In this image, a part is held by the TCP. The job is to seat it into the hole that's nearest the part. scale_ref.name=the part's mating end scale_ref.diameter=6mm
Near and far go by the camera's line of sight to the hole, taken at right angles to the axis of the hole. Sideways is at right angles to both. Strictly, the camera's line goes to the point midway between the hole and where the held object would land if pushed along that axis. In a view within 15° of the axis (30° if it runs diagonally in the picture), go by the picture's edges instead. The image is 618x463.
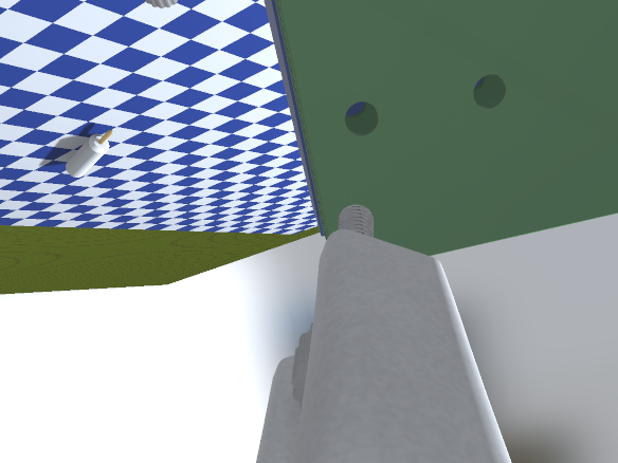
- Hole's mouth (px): (361, 118)
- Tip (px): (355, 219)
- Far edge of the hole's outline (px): (369, 133)
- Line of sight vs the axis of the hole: 19°
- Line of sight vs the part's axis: 28°
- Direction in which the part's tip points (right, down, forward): [0.00, -0.60, 0.80]
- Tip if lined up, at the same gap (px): (408, 194)

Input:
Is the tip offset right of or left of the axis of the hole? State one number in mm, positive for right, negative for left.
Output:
-10

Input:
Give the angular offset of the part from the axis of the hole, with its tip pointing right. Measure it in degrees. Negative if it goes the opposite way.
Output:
11

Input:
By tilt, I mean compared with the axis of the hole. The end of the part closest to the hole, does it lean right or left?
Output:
It leans right.
